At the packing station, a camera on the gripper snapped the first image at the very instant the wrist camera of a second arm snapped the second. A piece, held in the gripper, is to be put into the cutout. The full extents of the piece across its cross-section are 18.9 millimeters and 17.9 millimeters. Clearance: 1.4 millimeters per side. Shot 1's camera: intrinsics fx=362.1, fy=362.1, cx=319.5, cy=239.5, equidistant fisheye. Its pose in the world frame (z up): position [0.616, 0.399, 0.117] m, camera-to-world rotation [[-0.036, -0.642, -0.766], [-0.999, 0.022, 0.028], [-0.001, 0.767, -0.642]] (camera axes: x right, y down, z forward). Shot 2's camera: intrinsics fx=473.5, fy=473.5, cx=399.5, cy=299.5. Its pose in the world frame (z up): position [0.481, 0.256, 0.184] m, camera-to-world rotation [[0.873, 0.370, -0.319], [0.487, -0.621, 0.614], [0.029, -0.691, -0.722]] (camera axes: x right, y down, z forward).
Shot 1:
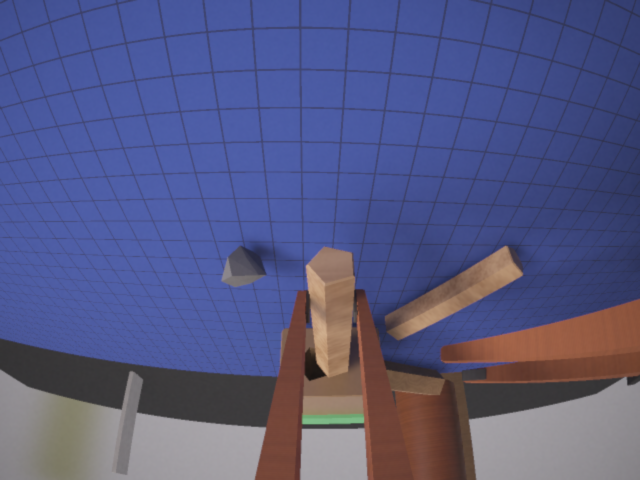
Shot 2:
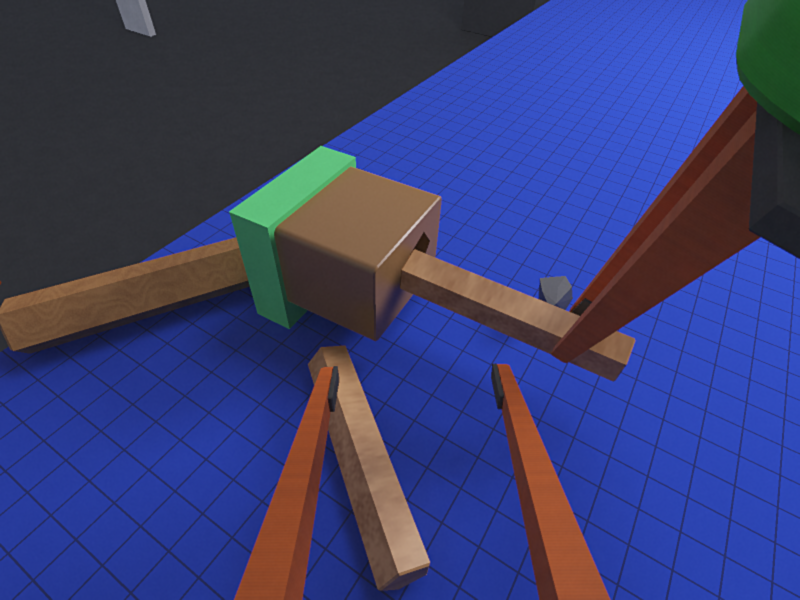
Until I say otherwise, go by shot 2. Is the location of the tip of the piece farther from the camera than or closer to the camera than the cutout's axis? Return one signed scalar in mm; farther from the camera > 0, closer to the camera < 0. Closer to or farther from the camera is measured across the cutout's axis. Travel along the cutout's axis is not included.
-8
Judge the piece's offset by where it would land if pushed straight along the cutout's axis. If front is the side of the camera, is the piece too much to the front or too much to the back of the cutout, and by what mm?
Too much to the front, 8 mm.
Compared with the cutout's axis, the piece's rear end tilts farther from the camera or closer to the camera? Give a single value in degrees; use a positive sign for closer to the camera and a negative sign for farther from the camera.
-1.2
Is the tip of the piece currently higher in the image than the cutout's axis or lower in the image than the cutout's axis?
lower
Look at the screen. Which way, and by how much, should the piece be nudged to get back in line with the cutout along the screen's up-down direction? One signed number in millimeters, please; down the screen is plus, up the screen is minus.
-8 mm
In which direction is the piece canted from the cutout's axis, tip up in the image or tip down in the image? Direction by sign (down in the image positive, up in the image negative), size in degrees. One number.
-1.1
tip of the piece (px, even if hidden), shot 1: x=333, y=363
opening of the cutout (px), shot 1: x=315, y=363
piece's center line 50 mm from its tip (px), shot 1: x=333, y=323
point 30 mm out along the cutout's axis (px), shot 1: x=312, y=343
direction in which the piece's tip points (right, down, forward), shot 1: [0.04, 0.66, 0.75]
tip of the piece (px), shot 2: x=408, y=268
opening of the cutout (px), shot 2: x=418, y=254
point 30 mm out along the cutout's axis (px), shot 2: x=478, y=277
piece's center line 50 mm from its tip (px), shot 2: x=513, y=312
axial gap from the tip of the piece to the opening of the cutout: 0 mm
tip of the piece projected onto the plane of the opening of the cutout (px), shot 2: x=407, y=268
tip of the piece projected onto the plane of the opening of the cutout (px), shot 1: x=333, y=363
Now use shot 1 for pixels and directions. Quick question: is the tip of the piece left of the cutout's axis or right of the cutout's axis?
right
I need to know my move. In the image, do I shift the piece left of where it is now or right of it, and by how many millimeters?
Left of it, 11 mm
